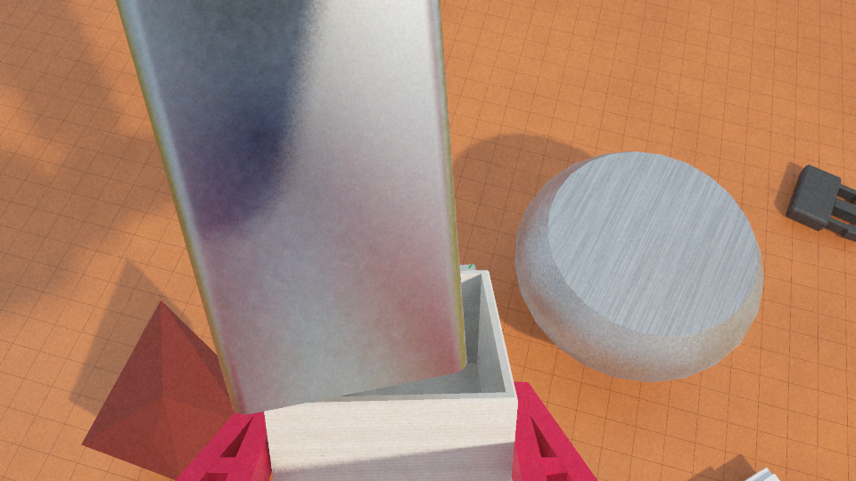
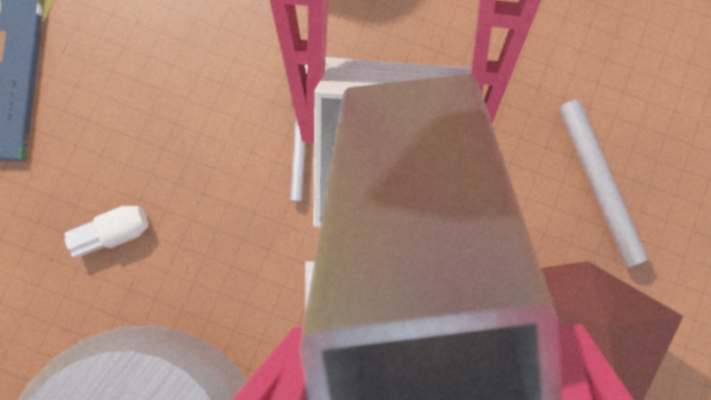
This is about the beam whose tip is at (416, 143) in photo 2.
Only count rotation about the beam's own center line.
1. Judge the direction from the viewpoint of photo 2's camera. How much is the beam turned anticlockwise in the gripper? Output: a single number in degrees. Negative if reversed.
4.4

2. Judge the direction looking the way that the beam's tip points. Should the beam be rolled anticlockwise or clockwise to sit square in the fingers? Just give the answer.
clockwise
